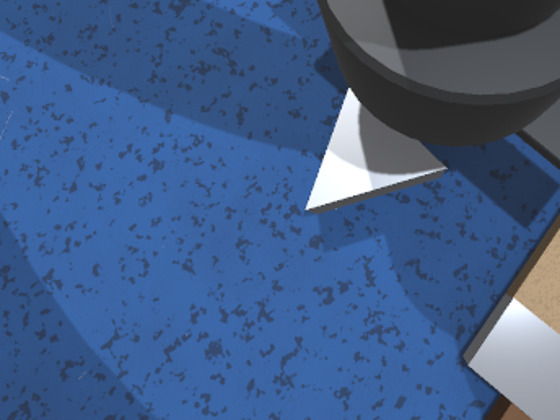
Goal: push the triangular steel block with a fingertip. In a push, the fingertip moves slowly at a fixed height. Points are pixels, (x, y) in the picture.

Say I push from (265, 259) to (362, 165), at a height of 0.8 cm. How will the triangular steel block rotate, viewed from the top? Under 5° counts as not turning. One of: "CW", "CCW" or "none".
none
